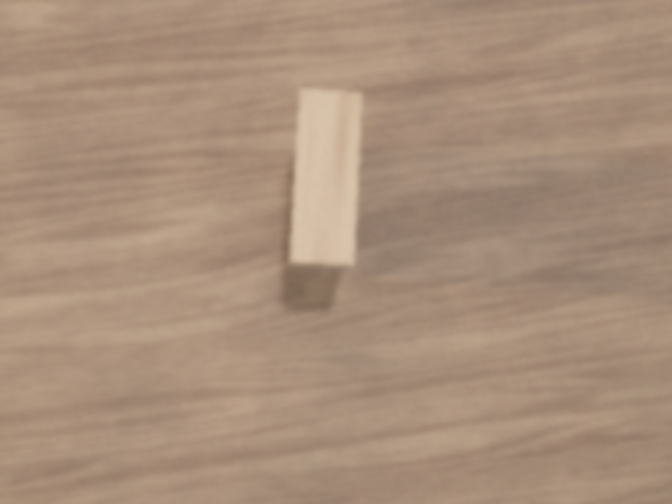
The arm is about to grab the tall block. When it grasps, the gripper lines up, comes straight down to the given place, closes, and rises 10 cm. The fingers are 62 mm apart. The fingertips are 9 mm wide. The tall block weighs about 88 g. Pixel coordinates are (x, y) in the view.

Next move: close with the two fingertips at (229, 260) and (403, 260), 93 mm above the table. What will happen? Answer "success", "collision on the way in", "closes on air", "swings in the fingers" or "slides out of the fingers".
success
